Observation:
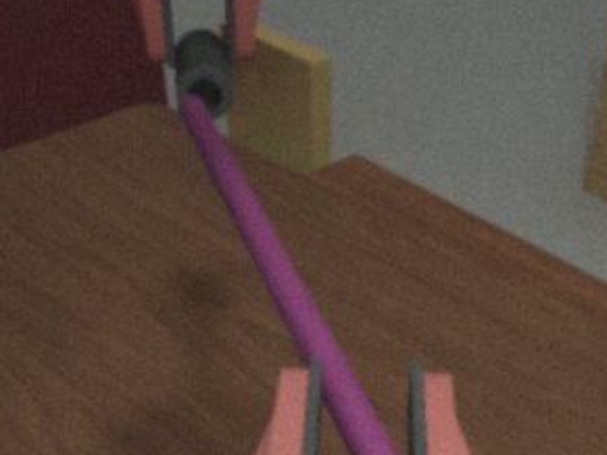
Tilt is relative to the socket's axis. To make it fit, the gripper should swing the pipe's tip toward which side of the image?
Right
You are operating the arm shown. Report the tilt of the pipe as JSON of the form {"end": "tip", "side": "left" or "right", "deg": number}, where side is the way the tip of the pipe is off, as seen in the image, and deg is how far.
{"end": "tip", "side": "left", "deg": 11.5}
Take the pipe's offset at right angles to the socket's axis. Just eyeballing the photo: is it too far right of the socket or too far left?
It's too far left.
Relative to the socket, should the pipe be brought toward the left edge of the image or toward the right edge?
It should be brought toward the right edge.
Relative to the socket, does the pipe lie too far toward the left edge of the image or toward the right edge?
It lies too far toward the left edge.
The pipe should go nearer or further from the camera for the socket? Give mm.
Nearer, 1.0 mm.
